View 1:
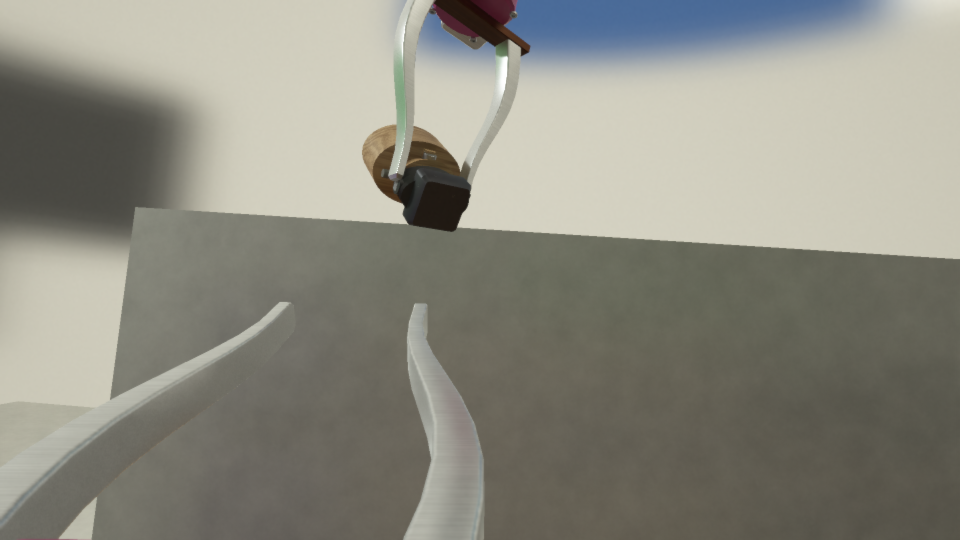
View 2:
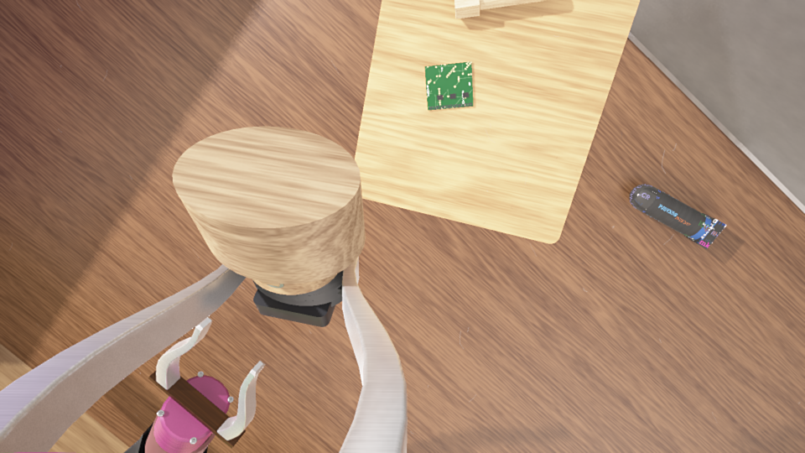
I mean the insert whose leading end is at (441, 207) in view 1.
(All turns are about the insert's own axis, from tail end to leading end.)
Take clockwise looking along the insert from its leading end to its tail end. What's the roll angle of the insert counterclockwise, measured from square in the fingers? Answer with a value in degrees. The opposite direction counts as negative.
12
